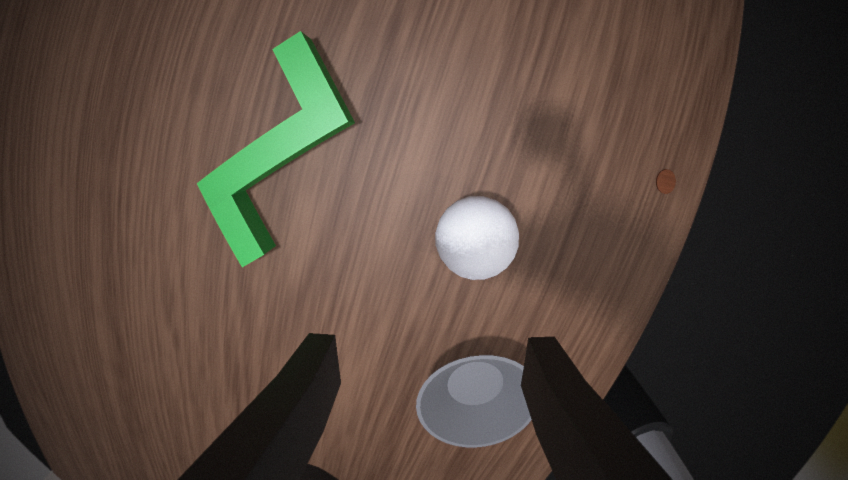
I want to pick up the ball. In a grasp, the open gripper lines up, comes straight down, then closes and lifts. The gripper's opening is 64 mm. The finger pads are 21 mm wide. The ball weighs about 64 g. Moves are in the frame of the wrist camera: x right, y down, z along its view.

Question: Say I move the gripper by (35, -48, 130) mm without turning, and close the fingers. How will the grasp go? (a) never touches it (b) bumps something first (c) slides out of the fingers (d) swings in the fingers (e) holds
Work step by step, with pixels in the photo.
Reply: Open fingertips: (431, 230) and (524, 231)
Their height above the table: 36 mm
Way in: clear.
The fingers overlap it by 23 mm from their tips.
Width at the pads: 56 mm
Once gripped, the pads press on it about 10° from head-on.
Weight: about 64 g
Center of mass: (477, 237), 6 mm horizontally from the middle of where it's gripped
The pads can hold that.
Answer: e

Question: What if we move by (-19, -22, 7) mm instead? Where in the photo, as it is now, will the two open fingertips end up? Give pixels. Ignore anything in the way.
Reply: (289, 294) and (467, 299)

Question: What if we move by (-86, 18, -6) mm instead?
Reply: (145, 384) and (277, 413)

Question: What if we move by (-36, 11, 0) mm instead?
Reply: (248, 380) and (419, 395)

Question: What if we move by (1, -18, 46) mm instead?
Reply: (362, 292) and (502, 293)
